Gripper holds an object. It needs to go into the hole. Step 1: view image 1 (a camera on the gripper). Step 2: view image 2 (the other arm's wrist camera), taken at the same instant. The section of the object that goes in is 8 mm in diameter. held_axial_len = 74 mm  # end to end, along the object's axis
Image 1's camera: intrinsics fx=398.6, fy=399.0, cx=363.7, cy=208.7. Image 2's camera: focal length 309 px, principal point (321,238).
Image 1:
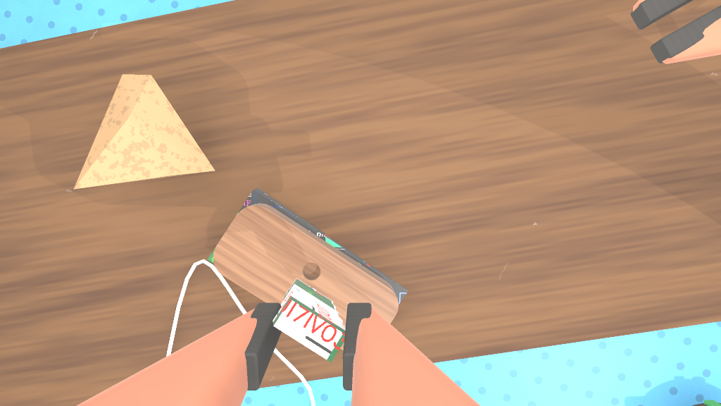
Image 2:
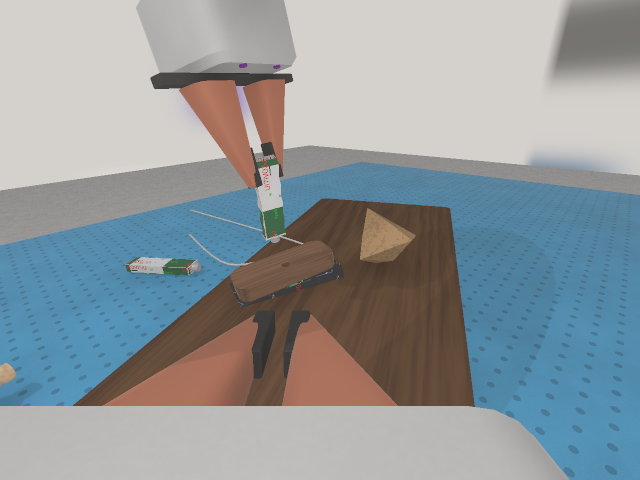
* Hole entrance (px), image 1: (311,271)
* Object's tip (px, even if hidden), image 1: (309,296)
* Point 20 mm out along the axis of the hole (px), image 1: (308,282)
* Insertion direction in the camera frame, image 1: [-0.05, -0.09, 0.99]
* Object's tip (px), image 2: (275,240)
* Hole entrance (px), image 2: (285,264)
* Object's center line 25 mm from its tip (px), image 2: (271,215)
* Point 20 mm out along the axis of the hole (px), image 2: (281,244)
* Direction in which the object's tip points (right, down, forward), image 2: [0.02, 0.81, 0.59]
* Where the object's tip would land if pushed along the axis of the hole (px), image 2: (280,264)
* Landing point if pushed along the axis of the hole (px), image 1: (313,281)

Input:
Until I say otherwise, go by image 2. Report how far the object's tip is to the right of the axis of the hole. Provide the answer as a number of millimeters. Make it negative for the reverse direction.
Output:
-4.4

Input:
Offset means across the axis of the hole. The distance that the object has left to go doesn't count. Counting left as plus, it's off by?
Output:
4.4 mm

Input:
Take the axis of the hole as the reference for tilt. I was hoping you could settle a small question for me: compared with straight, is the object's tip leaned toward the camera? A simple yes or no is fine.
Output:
No

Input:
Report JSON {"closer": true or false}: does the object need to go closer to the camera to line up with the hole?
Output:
{"closer": true}

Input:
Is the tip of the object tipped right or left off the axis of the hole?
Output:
Left

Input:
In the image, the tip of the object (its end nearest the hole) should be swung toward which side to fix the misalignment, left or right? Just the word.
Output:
right

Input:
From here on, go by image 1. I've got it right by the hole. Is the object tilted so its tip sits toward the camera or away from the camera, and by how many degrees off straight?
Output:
Tip away from the camera, 11.7°
